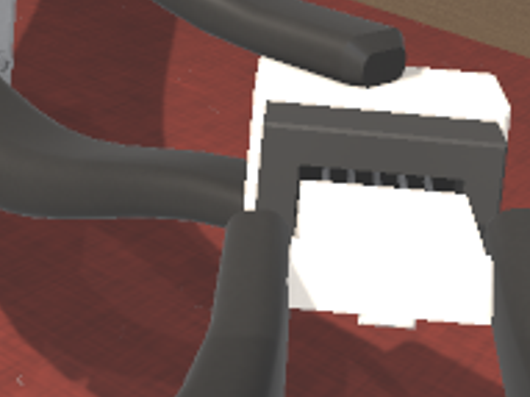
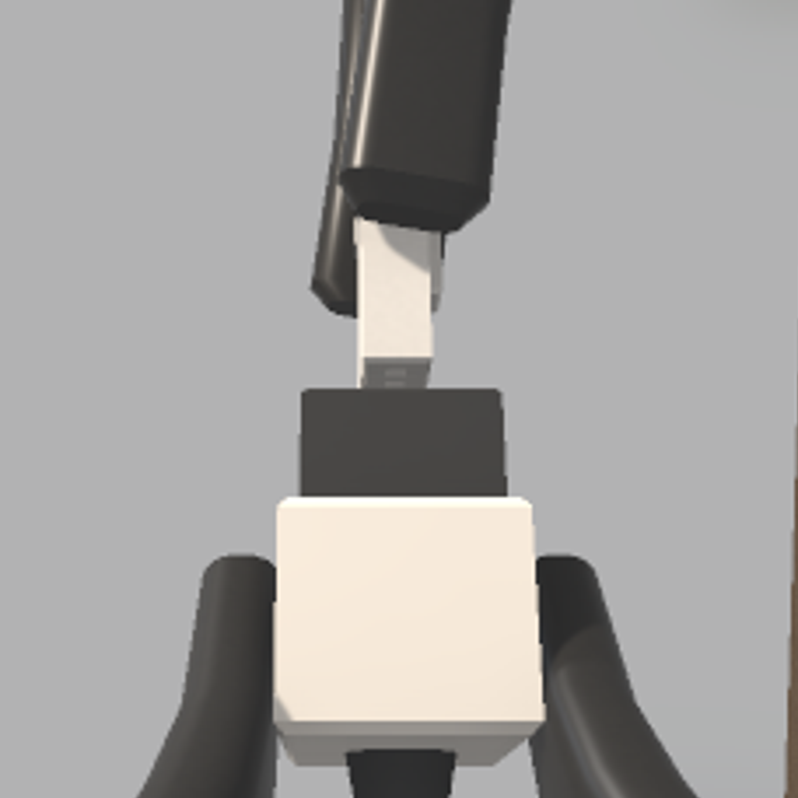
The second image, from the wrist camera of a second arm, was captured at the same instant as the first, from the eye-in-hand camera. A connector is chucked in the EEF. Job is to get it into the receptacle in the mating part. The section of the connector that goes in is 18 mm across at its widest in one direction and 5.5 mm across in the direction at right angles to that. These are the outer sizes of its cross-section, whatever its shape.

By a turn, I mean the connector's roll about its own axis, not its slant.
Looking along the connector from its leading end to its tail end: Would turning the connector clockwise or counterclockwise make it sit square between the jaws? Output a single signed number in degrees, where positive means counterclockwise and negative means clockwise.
-6

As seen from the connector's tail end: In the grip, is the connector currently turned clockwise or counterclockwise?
clockwise

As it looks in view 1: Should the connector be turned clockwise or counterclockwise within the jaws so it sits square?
counterclockwise

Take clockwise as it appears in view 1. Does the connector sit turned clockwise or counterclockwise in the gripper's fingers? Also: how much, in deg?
clockwise, 6 deg
